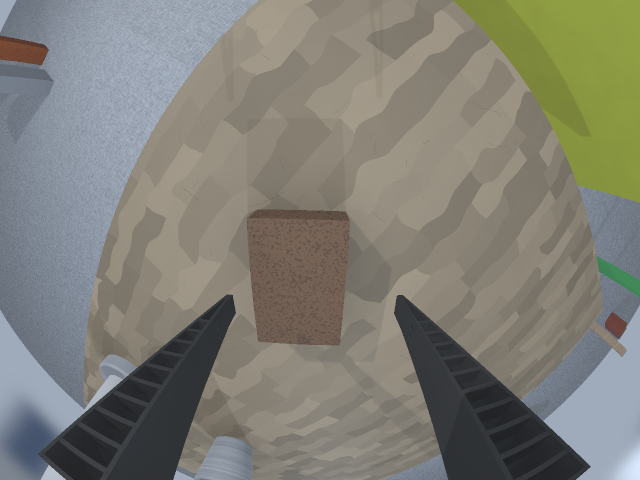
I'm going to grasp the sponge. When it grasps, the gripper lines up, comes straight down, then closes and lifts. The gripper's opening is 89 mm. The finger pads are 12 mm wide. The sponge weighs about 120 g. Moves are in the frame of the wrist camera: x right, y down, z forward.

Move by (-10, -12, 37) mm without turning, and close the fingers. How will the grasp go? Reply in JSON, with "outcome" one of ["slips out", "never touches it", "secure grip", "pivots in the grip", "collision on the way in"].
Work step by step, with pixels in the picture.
Open fingertips: (238, 273) and (366, 274)
Their height above the table: 13 mm
Way in: clear.
The fingers overlap it by 13 mm from their tips.
Width at the pads: 59 mm
Once gripped, the pads press on it head-on.
Weight: about 120 g
Center of mass: (299, 280), 5 mm horizontally from the middle of where it's gripped
The pads can hold that.
Answer: {"outcome": "secure grip"}

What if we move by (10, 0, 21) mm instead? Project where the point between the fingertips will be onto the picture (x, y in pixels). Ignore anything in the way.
(331, 297)

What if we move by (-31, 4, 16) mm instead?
(263, 304)

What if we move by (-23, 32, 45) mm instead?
(284, 331)

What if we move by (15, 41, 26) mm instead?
(337, 353)
